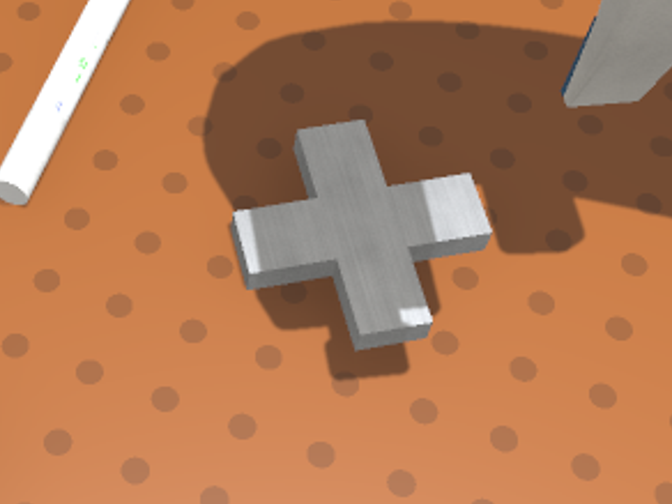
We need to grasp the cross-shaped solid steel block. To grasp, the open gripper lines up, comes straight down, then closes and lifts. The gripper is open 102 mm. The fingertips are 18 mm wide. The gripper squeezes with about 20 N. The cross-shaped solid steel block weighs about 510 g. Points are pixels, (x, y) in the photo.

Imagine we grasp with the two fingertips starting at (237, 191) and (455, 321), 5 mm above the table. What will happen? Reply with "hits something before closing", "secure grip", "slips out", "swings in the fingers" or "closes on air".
secure grip
